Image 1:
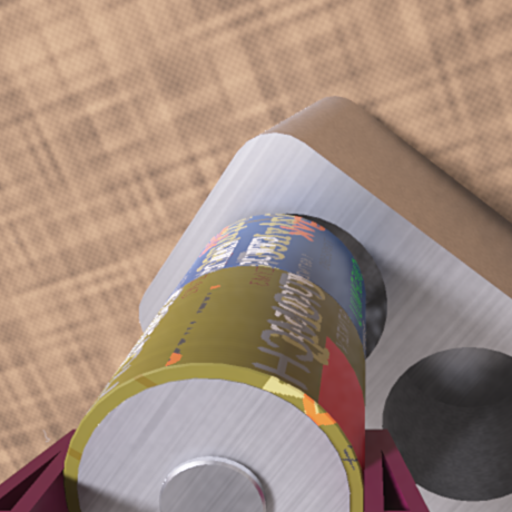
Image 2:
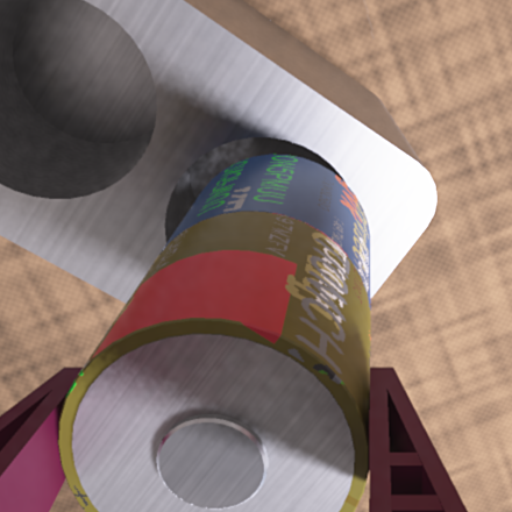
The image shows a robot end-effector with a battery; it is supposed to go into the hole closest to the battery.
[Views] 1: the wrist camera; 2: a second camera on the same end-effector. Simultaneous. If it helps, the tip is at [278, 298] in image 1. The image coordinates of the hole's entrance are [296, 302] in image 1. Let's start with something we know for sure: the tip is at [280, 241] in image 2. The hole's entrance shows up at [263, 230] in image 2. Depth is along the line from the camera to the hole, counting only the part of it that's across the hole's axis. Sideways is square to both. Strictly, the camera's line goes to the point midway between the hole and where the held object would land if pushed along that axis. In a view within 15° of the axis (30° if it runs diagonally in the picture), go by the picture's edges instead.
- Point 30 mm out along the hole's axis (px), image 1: [255, 374]
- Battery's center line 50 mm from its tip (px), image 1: [232, 444]
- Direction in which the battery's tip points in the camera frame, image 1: [0.00, -0.35, 0.94]
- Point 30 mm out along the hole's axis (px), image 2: [260, 304]
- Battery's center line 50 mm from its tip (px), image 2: [232, 399]
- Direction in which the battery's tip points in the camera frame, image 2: [0.00, -0.35, 0.94]
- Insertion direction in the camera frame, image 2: [-0.12, -0.35, 0.93]
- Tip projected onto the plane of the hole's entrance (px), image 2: [280, 237]
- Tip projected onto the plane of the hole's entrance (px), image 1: [280, 294]
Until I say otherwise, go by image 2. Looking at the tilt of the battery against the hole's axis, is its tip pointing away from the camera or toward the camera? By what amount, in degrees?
Toward, 0.4 degrees
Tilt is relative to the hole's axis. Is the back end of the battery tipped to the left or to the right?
left
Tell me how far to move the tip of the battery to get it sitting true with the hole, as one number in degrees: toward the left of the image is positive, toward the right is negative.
6.8°
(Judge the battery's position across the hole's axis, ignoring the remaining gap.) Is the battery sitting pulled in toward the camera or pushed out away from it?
Pushed out away from the camera, 1.3 mm.
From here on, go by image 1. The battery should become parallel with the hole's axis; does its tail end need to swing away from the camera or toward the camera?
Away
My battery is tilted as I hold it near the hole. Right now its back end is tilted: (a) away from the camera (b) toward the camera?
b
